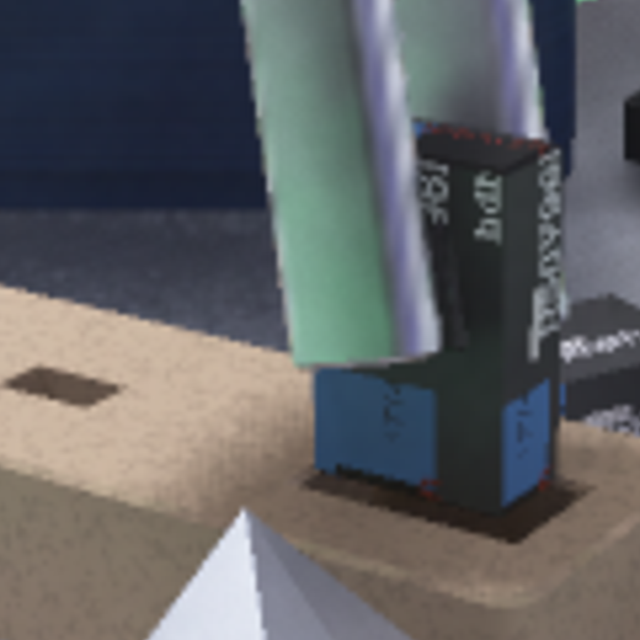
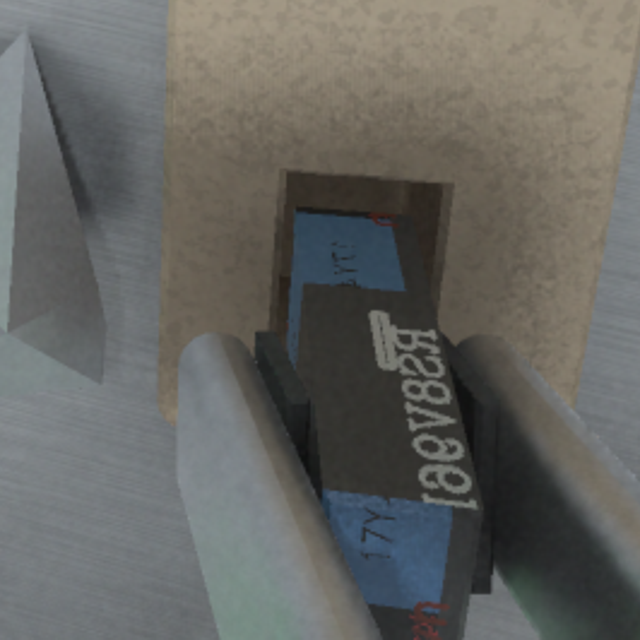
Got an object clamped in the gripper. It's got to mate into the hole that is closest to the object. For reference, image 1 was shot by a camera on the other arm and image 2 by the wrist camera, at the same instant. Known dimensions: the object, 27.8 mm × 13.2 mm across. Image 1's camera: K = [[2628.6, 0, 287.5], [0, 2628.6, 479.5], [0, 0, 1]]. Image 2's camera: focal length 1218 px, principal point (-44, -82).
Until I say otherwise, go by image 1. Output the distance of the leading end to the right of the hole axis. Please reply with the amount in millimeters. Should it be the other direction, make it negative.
-0.5
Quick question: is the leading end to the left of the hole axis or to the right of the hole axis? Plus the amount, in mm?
left, 0.5 mm
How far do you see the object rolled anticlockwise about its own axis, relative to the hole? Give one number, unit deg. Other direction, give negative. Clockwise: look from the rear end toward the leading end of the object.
0.0
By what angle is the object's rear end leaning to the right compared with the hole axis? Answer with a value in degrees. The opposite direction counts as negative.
-0.1
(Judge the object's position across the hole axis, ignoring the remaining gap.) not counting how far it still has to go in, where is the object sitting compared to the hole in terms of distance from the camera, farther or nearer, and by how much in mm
nearer, 1.3 mm
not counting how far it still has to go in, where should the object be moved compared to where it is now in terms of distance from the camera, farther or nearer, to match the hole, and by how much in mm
farther, 1.3 mm
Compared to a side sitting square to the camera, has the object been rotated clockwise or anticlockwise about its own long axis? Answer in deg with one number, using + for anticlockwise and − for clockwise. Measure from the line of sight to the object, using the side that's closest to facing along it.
-32.7
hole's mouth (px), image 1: (439, 484)
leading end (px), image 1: (435, 478)
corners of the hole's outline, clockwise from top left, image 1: (293, 481), (371, 433), (586, 487), (513, 540)
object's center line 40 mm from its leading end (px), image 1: (433, 174)
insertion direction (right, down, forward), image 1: [0.03, 0.91, 0.41]
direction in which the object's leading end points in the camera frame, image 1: [0.03, 0.91, 0.41]
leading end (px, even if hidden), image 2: (343, 302)
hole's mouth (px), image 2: (354, 294)
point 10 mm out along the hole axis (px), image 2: (362, 349)
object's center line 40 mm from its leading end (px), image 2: (382, 580)
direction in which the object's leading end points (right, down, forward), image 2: [0.20, -0.36, 0.91]
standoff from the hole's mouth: 1.4 mm
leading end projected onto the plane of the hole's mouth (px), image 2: (342, 295)
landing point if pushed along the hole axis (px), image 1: (435, 488)
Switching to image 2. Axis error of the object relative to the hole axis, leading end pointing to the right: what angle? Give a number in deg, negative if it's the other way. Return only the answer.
0.0
